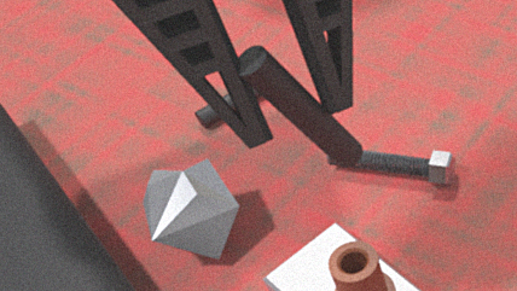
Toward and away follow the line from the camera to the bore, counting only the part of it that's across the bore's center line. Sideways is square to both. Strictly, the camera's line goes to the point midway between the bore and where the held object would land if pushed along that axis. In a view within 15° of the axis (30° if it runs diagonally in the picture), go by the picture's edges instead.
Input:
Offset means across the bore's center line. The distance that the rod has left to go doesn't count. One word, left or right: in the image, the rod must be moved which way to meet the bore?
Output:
left
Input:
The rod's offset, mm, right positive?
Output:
6 mm
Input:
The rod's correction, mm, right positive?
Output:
-6 mm
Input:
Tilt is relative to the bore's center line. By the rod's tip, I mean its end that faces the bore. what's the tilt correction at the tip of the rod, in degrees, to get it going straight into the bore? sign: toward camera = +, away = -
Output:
+2°
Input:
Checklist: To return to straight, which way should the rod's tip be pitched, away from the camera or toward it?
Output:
The tip should be pitched 2° toward the camera.
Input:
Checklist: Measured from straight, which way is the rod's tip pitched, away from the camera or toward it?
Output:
The tip is pitched 2° away from the camera.
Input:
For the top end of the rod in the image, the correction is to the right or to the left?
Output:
right
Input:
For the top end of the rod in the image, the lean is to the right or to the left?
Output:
left
